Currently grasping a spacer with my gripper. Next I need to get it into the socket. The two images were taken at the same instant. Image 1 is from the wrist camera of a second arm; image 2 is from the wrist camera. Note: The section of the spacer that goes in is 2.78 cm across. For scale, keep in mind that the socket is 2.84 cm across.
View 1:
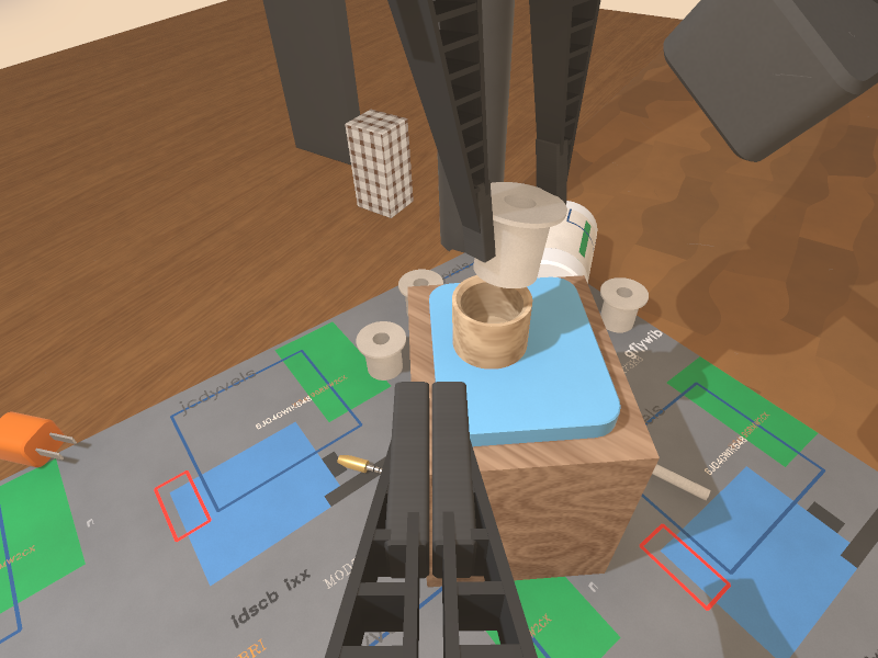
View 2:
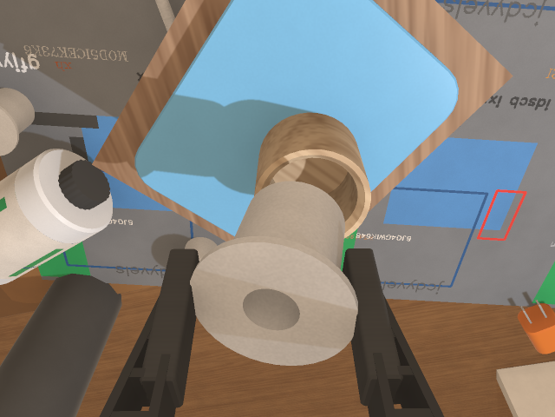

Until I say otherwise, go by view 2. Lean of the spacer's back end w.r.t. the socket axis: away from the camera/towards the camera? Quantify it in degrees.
Towards, 1°

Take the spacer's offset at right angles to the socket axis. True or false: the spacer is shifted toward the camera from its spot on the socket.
True

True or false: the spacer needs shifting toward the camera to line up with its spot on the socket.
False

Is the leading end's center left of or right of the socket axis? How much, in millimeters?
Left, 5.4 mm

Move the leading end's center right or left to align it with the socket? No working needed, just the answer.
Right

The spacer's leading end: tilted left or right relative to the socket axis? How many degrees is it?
Right, 10°

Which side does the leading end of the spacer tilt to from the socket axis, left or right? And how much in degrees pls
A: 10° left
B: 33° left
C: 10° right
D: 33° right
C
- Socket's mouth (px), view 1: [492, 298]
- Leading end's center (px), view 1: [505, 270]
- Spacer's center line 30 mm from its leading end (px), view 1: [518, 206]
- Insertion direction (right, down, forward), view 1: [0.03, 0.71, 0.70]
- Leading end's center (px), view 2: [295, 224]
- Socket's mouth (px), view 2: [312, 201]
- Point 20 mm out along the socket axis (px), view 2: [315, 242]
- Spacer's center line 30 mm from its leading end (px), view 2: [273, 302]
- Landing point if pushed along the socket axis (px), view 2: [294, 197]
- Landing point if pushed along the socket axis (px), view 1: [503, 294]

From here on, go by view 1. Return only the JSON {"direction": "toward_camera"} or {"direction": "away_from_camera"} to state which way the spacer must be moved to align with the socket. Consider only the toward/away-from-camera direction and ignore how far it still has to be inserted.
{"direction": "toward_camera"}

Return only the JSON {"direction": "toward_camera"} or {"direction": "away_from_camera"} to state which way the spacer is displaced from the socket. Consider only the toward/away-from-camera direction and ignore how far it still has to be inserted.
{"direction": "away_from_camera"}
